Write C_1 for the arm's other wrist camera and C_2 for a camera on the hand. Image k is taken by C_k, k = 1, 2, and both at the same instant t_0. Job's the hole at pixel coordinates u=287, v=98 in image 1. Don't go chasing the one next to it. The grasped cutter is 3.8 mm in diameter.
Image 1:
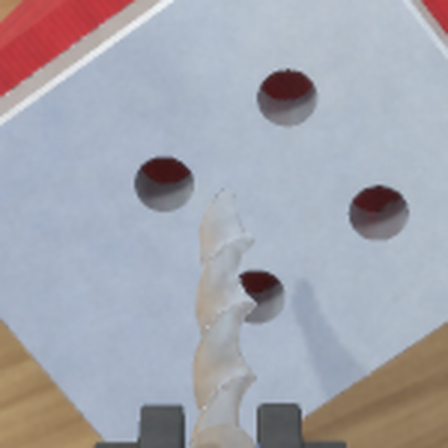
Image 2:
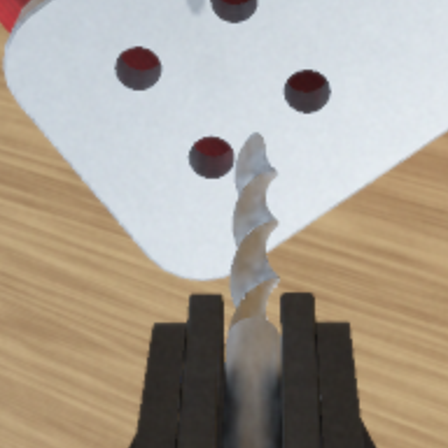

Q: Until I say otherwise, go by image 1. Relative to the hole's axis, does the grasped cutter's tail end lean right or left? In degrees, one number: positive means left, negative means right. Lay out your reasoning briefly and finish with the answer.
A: Leading end at (226, 213)
30 mm back along its center line: (223, 429)
If it were straight, that would be at (223, 429)
The difference has a component of 0.0 px right
At about 17.99 px/mm, that's 0.0 / 17.99 = 0.0 mm
Its tail end leans asin(0.0 / 30) = 0° that way
So: 0

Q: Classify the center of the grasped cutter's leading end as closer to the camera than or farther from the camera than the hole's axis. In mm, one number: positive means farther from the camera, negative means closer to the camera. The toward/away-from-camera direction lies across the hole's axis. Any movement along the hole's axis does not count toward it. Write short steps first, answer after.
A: Image 1: leading end at (226, 213), hole at (287, 98)
Image 2: leading end at (256, 151), hole at (211, 157)
Let g be the gap along the axis, d the offset away from image 1's camera, and s the offset to the right in image 1
s ≈ -4.4 mm
In image 1 it looks 7.7 mm out along the axis: 0.35 g + 0.94 d + 0.04 s = 7.7
In image 2 it looks -0.8 mm out along the axis: 0.4 g - 0.91 d + 0.09 s = -0.8
Solving: g = 9.8 mm, d = 4.7 mm
So: 4.7

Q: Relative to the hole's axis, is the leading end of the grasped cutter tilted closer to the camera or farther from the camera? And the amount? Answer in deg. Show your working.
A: Leading end at (226, 213)
30 mm back along its center line: (223, 429)
If it were straight, that would be at (223, 429)
The difference has a component of 0.0 px farther from the camera
At about 16.2 px/mm, that's 0.0 / 16.2 = 0.0 mm
Its tail end leans asin(0.0 / 30) = 0° that way
So: 0 degrees

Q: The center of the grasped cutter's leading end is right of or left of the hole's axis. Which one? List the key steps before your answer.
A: Leading end at (226, 213), hole at (287, 98)
Gap along the axis ≈ 9.6 mm
Pushed straight in, it lands at (227, 160)
Its miss has a component of 61.0 px left
Scale that way ≈ 13.71 px/mm
Offset = 61.0 / 13.71 = 4.4 mm
So: left
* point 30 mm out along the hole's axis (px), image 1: (298, 274)
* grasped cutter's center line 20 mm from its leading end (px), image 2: (255, 256)
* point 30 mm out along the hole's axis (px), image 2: (199, 314)
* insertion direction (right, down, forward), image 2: [0.03, -0.27, 0.96]
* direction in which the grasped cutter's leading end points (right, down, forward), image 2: [0.03, -0.27, 0.96]
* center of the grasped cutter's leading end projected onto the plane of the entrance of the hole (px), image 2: (257, 110)

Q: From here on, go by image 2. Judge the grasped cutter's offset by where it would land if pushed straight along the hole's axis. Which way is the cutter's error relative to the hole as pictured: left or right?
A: Right
